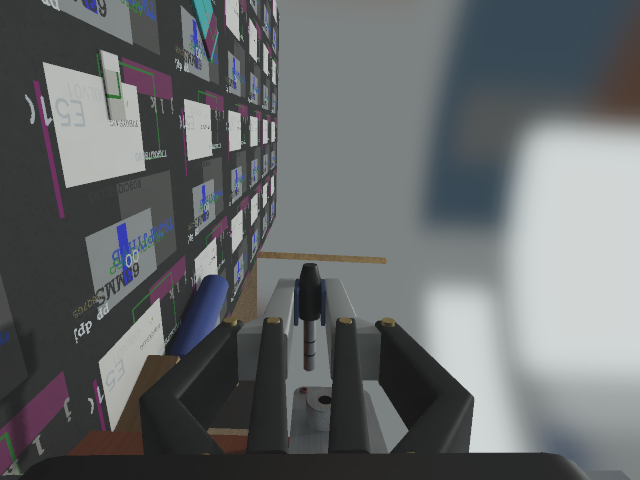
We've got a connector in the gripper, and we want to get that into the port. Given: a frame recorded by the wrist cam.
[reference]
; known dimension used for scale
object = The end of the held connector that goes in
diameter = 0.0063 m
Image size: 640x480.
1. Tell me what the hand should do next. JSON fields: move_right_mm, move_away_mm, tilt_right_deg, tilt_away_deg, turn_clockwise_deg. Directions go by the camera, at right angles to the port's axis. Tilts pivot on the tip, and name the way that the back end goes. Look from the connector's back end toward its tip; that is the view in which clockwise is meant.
{"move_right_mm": 9.1, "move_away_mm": -18.9, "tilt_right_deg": 2, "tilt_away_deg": 5, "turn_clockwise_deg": 0}
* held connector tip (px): (309, 369)
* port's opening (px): (325, 400)
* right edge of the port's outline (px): (332, 400)
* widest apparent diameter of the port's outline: 15 px
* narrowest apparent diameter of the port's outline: 9 px
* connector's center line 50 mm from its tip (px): (310, 279)
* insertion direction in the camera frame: [-0.05, 1.00, 0.08]
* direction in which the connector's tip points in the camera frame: [-0.01, 0.99, 0.17]
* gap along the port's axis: 5 mm
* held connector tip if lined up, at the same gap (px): (325, 390)
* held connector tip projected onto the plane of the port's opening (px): (308, 377)
